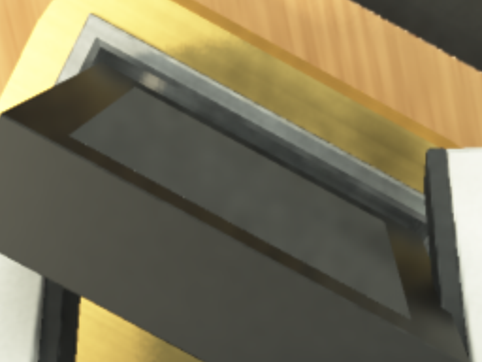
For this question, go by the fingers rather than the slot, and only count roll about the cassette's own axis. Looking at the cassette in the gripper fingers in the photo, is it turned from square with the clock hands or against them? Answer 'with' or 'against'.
with

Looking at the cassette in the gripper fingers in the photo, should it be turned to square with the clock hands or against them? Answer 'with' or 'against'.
against

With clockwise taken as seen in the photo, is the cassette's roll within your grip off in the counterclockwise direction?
No
